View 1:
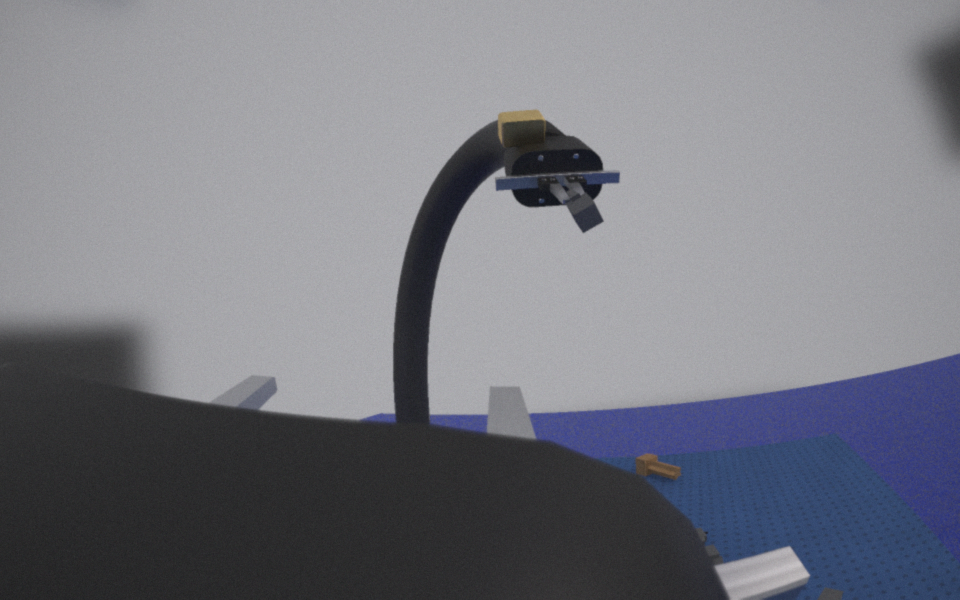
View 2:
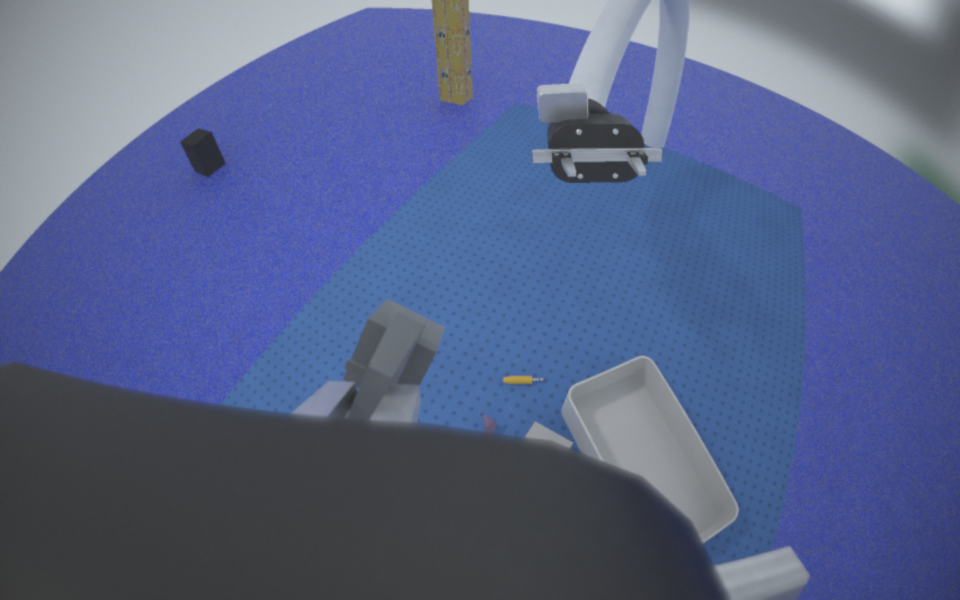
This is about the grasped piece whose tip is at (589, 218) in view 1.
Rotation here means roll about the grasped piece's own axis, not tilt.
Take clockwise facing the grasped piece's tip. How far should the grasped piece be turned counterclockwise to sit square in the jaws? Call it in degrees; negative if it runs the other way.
-28
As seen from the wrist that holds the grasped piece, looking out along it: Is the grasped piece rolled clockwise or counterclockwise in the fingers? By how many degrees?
clockwise, 28°
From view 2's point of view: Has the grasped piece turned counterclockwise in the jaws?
no
